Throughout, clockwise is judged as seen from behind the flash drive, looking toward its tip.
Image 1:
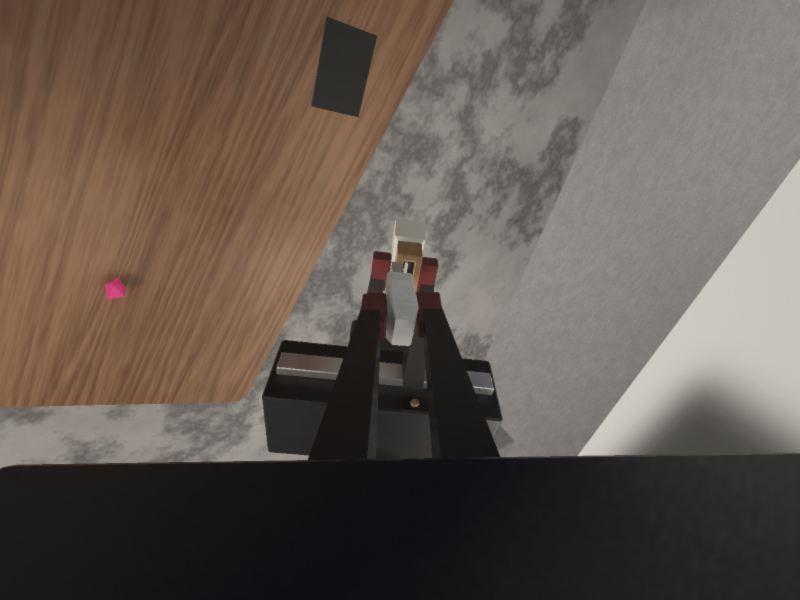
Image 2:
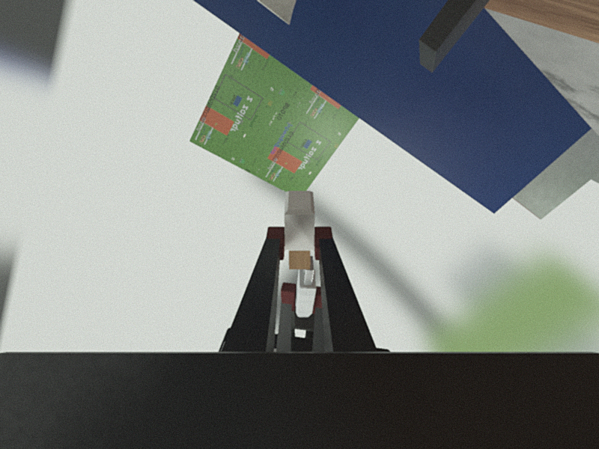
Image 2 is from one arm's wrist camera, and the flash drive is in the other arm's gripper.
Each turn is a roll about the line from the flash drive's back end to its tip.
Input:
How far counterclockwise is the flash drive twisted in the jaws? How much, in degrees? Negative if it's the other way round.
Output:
-9

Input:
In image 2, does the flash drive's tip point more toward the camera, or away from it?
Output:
Toward
